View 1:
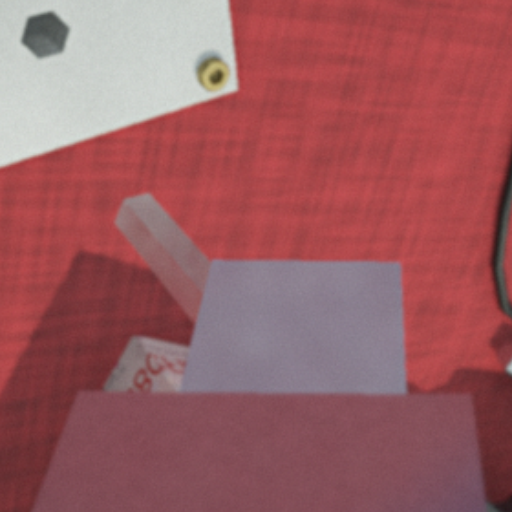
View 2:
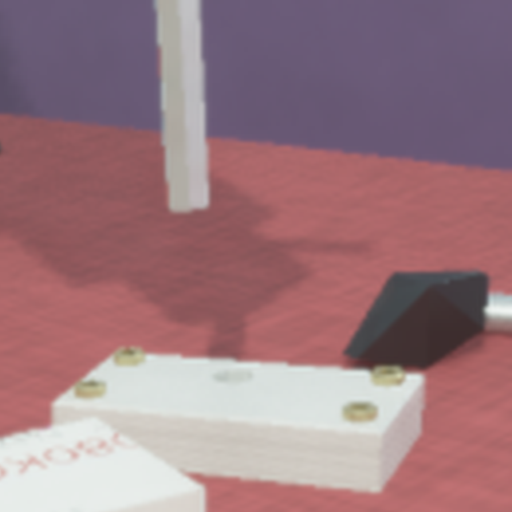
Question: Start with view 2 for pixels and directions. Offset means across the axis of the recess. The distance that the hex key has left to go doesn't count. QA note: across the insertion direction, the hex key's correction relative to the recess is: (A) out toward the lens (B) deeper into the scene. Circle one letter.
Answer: B
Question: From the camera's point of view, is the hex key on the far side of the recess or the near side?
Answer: The near side
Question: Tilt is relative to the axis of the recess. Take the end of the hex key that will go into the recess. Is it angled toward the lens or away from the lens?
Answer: Toward the lens
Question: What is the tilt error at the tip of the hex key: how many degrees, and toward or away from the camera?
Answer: 5° toward the camera
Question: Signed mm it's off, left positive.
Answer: 8 mm
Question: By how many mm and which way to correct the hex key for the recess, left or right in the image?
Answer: 8 mm right
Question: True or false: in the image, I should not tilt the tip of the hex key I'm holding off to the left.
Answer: False
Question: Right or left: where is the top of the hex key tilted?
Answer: left
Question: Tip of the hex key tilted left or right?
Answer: Right
